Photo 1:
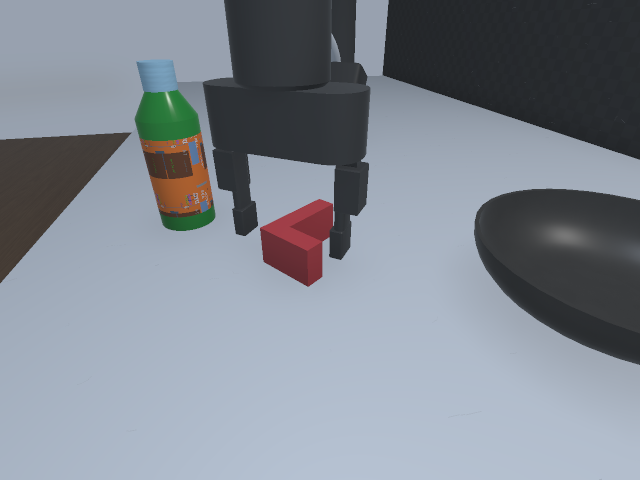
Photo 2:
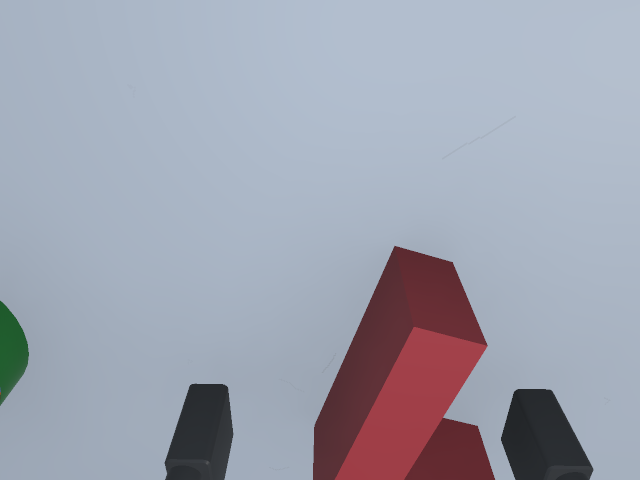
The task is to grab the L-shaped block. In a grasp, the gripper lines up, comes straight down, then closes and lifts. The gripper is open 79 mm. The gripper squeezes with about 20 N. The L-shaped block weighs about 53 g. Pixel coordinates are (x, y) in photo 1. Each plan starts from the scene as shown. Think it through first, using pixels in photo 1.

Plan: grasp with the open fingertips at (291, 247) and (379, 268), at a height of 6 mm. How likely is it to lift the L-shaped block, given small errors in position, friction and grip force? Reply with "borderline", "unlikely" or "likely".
Way in: a finger hits the L-shaped block at (294, 214).
Answer: unlikely

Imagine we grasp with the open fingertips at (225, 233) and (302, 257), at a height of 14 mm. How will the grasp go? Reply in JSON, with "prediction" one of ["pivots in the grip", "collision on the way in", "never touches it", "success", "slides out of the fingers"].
Way in: a finger hits the L-shaped block at (296, 243).
Answer: {"prediction": "collision on the way in"}

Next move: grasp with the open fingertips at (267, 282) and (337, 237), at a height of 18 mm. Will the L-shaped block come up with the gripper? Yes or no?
Way in: clear.
The fingers overlap it by 15 mm from their tips.
Width at the pads: 16 mm
Once gripped, the pads press on it head-on.
Weight: about 53 g
Center of mass: (299, 239), 31 mm horizontally from the middle of where it's gripped
The pads can hold that.
Answer: Yes
